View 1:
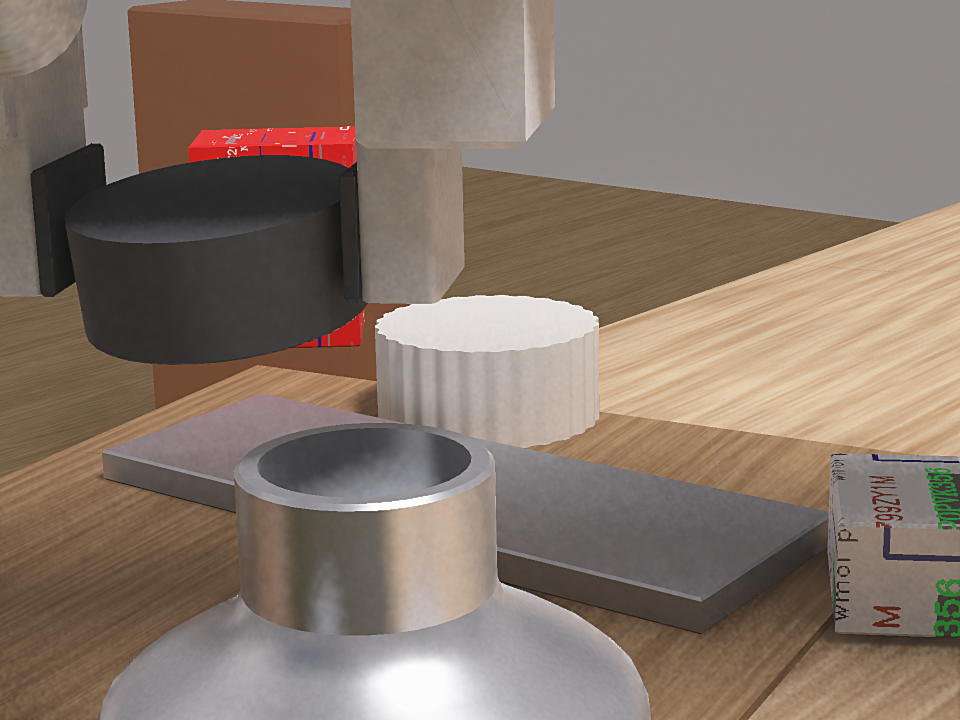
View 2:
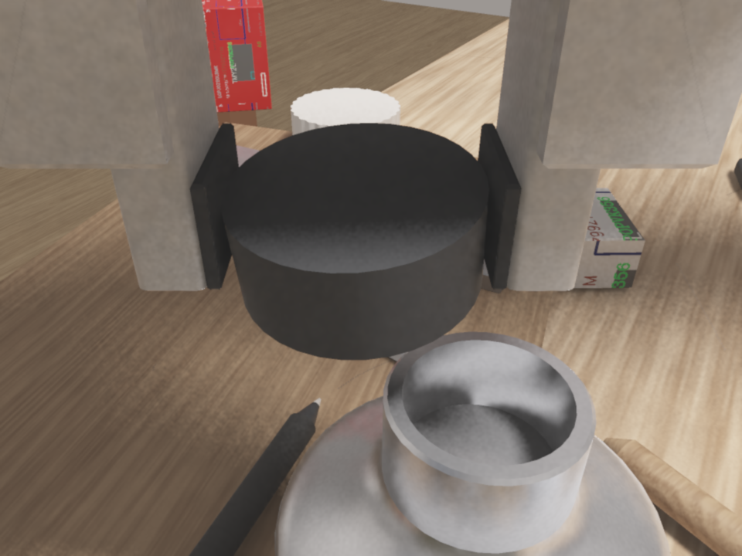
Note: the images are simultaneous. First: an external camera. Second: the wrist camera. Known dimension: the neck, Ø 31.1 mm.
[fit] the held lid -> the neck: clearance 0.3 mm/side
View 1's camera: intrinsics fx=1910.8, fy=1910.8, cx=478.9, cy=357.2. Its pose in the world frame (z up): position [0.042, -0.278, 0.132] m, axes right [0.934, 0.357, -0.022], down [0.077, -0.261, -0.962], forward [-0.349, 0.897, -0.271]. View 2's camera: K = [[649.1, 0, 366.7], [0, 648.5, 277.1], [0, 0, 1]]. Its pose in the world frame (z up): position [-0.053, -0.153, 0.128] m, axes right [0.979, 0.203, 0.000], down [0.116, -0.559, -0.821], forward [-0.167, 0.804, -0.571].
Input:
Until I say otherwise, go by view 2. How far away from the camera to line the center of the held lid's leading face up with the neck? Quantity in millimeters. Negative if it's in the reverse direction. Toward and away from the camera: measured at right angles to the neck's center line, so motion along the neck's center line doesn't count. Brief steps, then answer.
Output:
View 2: bottom at x=361, y=271, neck at x=487, y=396
View 1: bottom at x=229, y=311, neck at x=364, y=460
Let g be the gap along the axis, d the offset away from view 2's camera, and s the offset to the right in view 2
s ≈ -19.8 mm
In view 2 it looks 14.6 mm out along the axis: 0.72 g + 0.69 d + 0.1 s = 14.6
In view 1 it looks 19.1 mm out along the axis: 0.95 g + 0.3 d - 0.11 s = 19.1
Solving: g = 15.2 mm, d = 8.1 mm
So: -8.1
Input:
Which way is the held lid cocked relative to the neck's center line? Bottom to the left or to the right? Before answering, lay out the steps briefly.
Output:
Bottom at x=361, y=271
10 mm back along its center line: x=356, y=216
If it were straight, that would be at x=361, y=212
The difference has a component of 3.4 px to the left
At about 7.21 px/mm, that's 3.4 / 7.21 = 0.5 mm
Its rear end leans asin(0.5 / 10) = 3° that way, so its bottom points to the right
So: Right
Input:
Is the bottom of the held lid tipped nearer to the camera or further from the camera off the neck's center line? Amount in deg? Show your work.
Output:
If it were straight, the held lid would be seen about 56° from end-on
It's seen about 50° from end-on
Its rear end leans 56 - 50 = 6° nearer to the camera, so its bottom points further from the camera
So: Further, 6°
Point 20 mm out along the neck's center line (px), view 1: x=357, y=297
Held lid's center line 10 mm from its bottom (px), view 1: x=217, y=234
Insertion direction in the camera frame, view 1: [0.02, 0.96, 0.27]
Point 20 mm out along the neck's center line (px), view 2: x=504, y=286
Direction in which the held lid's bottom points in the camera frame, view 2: [0.06, 0.75, 0.66]
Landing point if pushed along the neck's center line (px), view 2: x=361, y=350
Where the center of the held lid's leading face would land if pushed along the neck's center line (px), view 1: x=236, y=430
